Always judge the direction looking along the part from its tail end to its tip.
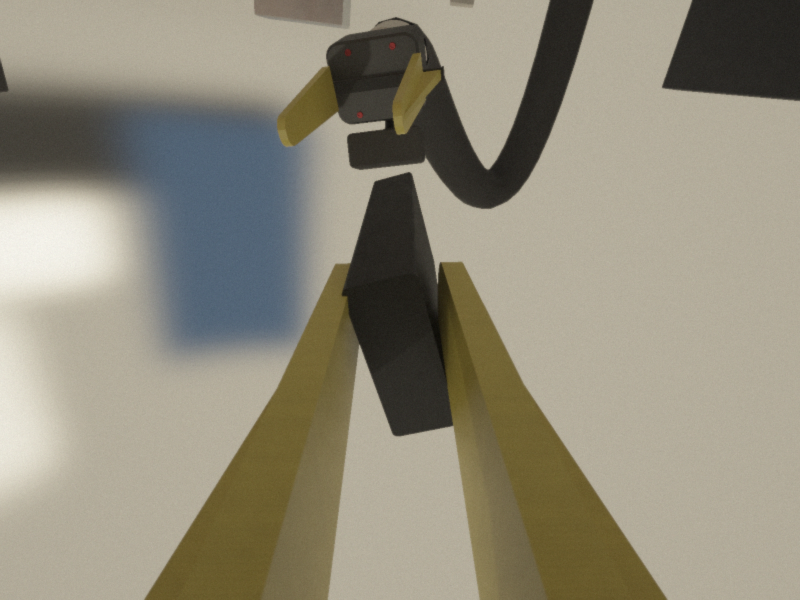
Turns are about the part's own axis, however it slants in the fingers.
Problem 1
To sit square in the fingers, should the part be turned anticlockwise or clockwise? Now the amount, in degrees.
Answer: 14° clockwise

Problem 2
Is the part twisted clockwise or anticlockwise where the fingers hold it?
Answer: Anticlockwise
